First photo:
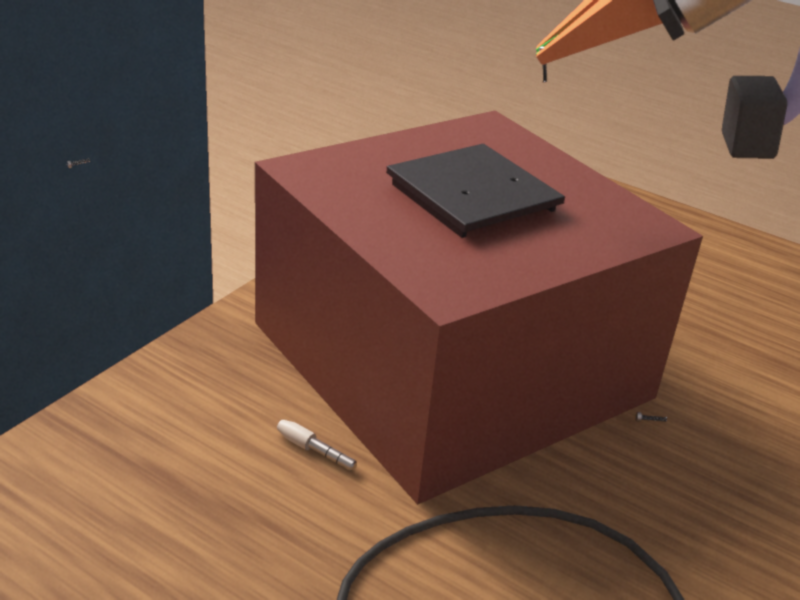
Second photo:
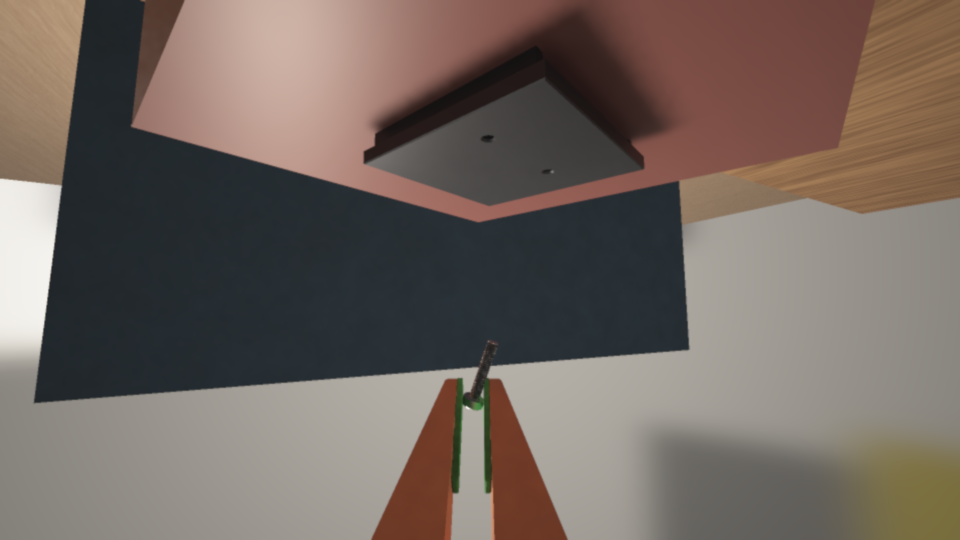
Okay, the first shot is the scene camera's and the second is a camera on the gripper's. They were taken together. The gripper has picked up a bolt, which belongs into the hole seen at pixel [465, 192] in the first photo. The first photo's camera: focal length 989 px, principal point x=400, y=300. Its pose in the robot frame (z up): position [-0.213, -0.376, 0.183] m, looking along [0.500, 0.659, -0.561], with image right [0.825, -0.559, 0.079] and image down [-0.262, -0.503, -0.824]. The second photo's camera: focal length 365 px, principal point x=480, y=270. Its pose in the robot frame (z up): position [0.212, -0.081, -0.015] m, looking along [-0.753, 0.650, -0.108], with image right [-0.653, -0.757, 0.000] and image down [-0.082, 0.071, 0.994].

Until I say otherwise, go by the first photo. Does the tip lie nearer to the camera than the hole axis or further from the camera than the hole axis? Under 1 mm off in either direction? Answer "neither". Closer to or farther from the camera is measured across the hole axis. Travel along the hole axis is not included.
further

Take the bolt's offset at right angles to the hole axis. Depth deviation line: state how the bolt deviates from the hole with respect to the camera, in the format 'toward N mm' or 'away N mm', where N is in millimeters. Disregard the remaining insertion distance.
away 22.6 mm

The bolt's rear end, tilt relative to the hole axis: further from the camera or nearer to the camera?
further

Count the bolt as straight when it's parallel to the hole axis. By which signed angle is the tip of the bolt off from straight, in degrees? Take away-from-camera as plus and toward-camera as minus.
-18°
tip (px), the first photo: x=544, y=82
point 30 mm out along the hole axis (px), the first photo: x=472, y=141
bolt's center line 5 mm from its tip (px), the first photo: x=544, y=72
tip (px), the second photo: x=493, y=341
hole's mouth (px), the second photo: x=547, y=171
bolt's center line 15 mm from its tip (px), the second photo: x=474, y=395
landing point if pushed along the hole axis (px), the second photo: x=492, y=126
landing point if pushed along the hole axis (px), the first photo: x=527, y=182

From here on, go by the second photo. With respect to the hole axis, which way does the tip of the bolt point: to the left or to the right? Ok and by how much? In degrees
right, 19 deg
